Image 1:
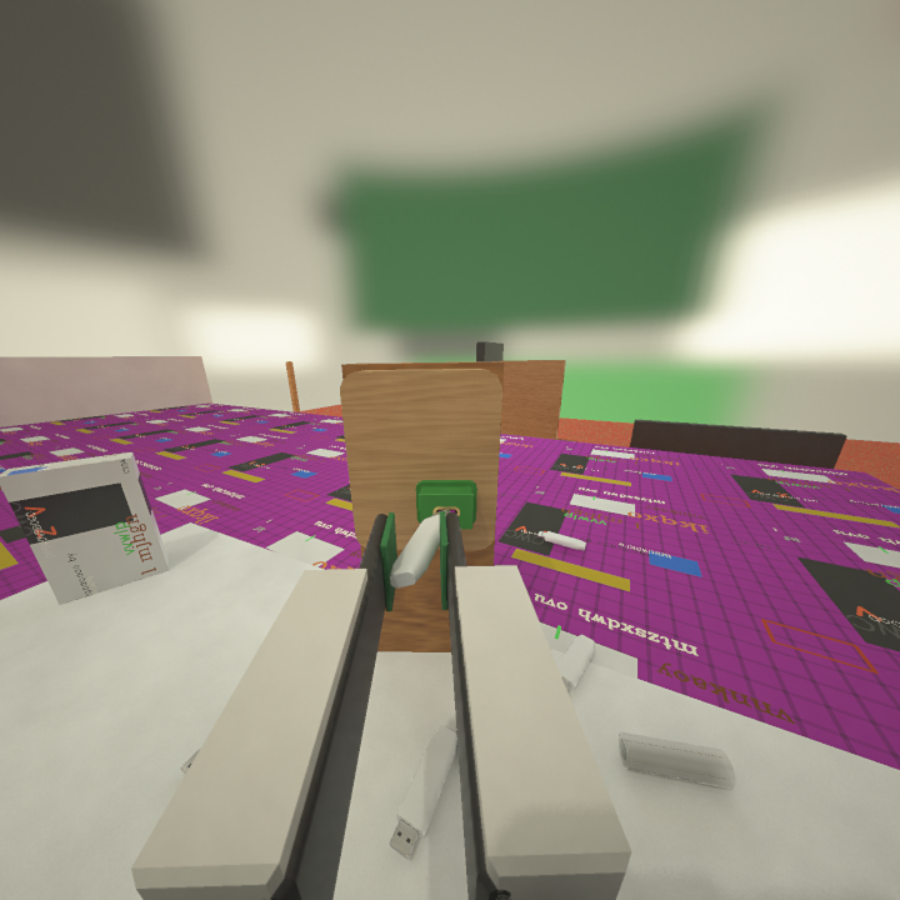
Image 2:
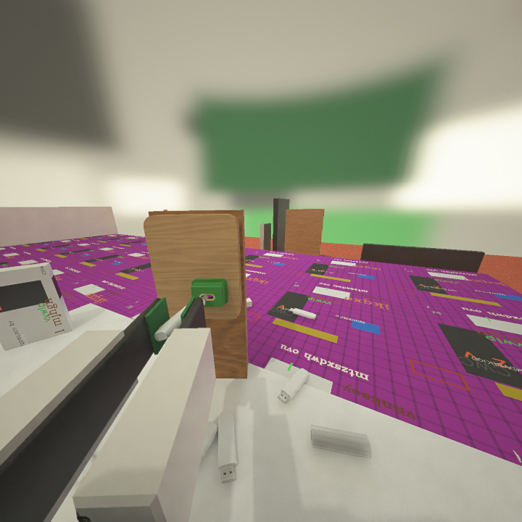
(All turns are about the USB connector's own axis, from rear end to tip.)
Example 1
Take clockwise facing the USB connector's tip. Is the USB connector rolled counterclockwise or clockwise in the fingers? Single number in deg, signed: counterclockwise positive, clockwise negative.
-27

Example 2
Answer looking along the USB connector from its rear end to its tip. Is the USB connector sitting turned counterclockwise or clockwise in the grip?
counterclockwise

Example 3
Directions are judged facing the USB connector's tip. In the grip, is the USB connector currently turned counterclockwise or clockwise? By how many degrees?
27° clockwise

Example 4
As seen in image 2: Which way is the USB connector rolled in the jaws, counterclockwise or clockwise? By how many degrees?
27° counterclockwise
